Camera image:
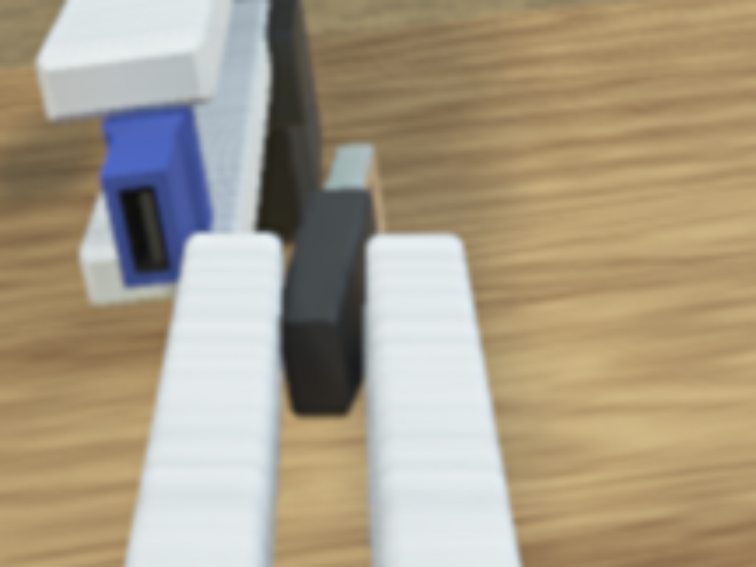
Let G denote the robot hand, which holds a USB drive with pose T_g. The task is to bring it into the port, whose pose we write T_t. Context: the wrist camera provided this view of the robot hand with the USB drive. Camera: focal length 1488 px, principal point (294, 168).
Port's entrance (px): (144, 230)
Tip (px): (362, 187)
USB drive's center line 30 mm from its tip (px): (325, 327)
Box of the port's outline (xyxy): [116, 184, 172, 275]
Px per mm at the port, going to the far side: 7.0
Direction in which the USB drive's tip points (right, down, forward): [0.17, -0.49, 0.86]
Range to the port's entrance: 19.0 cm
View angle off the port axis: 27°
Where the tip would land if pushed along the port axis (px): (361, 183)
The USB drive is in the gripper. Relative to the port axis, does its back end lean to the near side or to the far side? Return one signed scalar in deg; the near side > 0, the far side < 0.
-7
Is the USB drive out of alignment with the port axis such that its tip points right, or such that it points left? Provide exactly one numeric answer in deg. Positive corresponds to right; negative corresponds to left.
+8
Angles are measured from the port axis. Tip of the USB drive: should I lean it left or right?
Left.
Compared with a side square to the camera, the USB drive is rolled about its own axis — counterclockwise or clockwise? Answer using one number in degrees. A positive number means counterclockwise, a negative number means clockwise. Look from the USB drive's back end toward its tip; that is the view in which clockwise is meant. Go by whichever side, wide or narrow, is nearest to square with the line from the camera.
+20
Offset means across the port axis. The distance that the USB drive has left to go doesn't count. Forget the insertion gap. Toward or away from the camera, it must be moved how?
Away from the camera
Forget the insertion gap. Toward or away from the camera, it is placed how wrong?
Too much toward the camera
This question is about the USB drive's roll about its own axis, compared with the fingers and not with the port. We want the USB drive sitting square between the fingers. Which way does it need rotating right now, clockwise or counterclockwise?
It needs rotating clockwise, by 8°.
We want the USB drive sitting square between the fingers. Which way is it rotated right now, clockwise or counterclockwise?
Right now it's rotated counterclockwise, by 8°.
